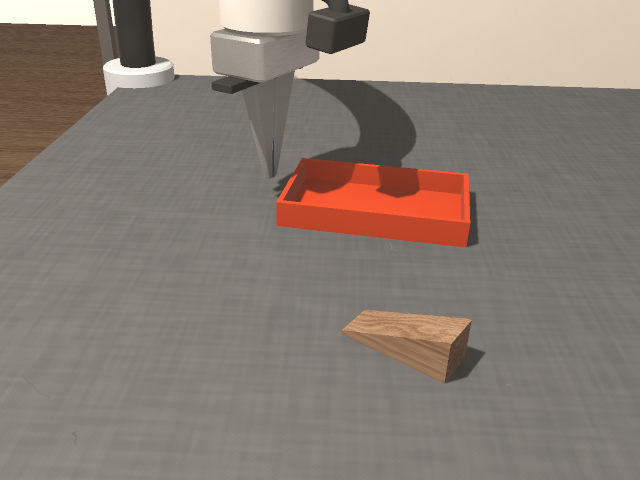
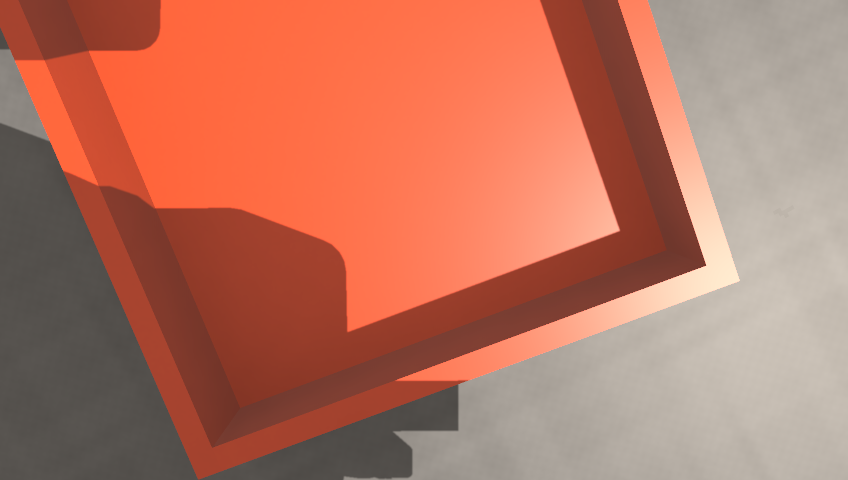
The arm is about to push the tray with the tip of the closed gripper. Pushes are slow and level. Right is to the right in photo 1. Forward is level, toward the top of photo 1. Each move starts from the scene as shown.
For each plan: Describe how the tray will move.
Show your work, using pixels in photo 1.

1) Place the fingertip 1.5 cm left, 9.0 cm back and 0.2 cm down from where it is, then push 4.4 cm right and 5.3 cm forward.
Center of mass: (376, 203)
Path: (240, 230) to (304, 198)
Looking along the push, its line passes 4.1 cm left of the center of mass.
Pushing on the left turns it clockwise.
Answer: It slides, and turns clockwise by about 15° (seen from above).

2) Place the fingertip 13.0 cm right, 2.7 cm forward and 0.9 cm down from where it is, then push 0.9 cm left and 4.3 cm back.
Center of mass: (376, 203)
Path: (418, 175) to (415, 196)
Looking along the push, its line passes 3.0 cm left of the center of mass.
Pushing on the left turns it clockwise.
Answer: It slides, and turns clockwise by about 15° (seen from above).

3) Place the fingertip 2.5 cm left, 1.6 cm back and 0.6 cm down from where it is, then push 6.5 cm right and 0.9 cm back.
Center of mass: (376, 203)
Path: (239, 191) to (318, 197)
The line of the push goes through the center of mass.
That leaves almost no lever to turn it.
Answer: It slides along with almost no turn.

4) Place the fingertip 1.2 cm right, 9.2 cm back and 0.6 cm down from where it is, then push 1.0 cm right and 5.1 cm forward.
Center of mass: (376, 203)
Path: (278, 237) to (295, 205)
Looking along the push, its line passes 6.2 cm left of the center of mass.
Pushing on the left turns it clockwise.
Answer: It slides, and turns clockwise by about 15° (seen from above).

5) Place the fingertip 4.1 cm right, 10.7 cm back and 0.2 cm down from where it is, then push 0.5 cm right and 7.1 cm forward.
Center of mass: (376, 203)
Path: (319, 244) to (325, 199)
Looking along the push, its line passes 4.1 cm left of the center of mass.
Pushing on the left turns it clockwise.
Answer: It slides, and turns clockwise by about 20° (seen from above).

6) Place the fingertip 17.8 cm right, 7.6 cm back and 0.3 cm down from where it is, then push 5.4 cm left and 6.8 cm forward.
Center of mass: (376, 203)
Path: (504, 227) to (419, 186)
Looking along the push, its line passes 4.4 cm right of the center of mass.
Pushing on the right turns it counterclockwise.
Answer: It slides, and turns counterclockwise by about 20° (seen from above).

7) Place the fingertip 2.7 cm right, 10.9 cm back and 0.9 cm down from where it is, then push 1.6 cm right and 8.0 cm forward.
Center of mass: (376, 203)
Path: (298, 253) to (320, 202)
Looking along the push, its line passes 4.4 cm left of the center of mass.
Pushing on the left turns it clockwise.
Answer: It slides, and turns clockwise by about 25° (seen from above).
